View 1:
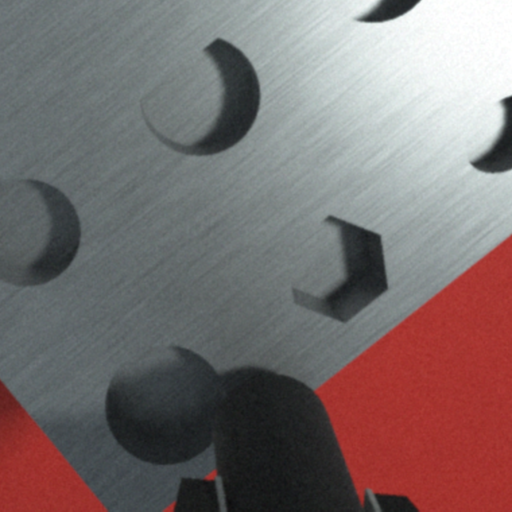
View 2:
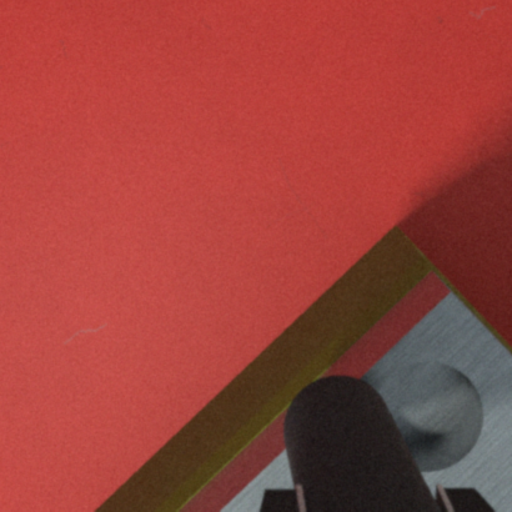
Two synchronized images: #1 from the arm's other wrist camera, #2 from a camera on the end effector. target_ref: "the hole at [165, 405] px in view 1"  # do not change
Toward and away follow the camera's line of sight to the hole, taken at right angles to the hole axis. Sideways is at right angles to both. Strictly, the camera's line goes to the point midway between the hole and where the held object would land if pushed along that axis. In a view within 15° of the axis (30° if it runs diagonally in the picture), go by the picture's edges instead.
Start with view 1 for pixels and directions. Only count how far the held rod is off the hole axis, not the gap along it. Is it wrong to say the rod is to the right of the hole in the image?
No
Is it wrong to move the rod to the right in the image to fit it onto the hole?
Yes
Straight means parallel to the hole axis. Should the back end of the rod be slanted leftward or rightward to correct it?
It should be slanted rightward.
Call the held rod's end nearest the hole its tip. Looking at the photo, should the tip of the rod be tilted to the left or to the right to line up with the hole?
To the left.
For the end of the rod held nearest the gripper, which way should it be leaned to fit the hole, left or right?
right
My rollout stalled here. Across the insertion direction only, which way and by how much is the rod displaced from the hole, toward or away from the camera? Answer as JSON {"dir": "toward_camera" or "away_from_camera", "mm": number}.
{"dir": "away_from_camera", "mm": 7.5}
